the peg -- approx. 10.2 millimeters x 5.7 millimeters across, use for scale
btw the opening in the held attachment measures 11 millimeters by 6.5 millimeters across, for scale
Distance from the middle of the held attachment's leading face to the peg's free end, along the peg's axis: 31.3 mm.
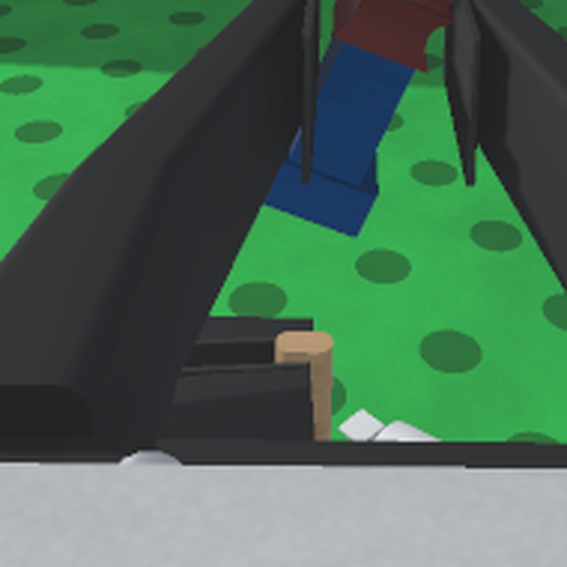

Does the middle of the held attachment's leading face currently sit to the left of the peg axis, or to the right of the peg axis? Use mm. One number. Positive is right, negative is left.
-0.2
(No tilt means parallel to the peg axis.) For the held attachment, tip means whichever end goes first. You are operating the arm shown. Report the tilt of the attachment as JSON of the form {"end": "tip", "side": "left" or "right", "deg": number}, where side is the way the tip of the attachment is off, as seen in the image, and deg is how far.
{"end": "tip", "side": "left", "deg": 22}
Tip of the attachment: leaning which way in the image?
Left
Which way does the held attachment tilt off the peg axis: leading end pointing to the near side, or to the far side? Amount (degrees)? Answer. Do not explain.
2° to the far side
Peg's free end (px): (304, 341)
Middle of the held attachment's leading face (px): (305, 194)
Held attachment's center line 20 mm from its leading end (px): (352, 95)
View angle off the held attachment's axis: 59°
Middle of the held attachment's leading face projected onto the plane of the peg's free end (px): (303, 353)
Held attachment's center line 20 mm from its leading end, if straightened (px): (307, 86)
